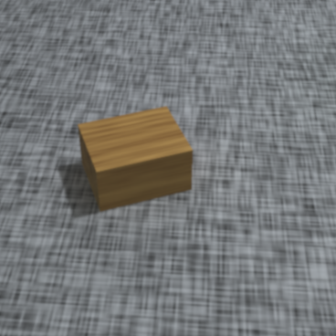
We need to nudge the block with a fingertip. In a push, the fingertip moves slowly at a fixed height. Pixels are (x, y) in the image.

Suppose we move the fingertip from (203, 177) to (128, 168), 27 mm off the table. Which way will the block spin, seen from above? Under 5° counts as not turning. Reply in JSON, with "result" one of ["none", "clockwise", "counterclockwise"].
{"result": "clockwise"}
